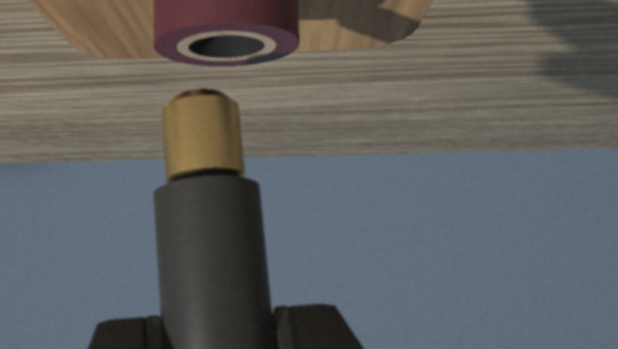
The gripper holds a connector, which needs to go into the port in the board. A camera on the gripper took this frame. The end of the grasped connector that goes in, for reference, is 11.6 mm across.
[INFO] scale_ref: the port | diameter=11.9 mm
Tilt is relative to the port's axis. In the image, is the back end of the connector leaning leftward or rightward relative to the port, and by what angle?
Rightward, 4°

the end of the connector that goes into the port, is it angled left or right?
left

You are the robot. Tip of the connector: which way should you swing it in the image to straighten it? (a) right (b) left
a

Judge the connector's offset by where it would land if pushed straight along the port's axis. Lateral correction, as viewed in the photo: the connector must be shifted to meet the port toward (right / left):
Right

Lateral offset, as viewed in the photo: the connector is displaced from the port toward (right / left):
Left

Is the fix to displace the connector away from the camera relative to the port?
Yes

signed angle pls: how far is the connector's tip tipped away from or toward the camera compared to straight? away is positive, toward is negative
+9°
